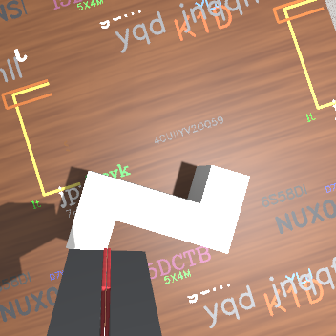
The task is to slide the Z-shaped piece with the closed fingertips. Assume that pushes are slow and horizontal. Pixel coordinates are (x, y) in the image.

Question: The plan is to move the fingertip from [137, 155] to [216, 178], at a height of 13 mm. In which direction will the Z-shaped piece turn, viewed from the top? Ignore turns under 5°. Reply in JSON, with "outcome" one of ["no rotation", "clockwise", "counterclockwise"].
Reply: {"outcome": "clockwise"}
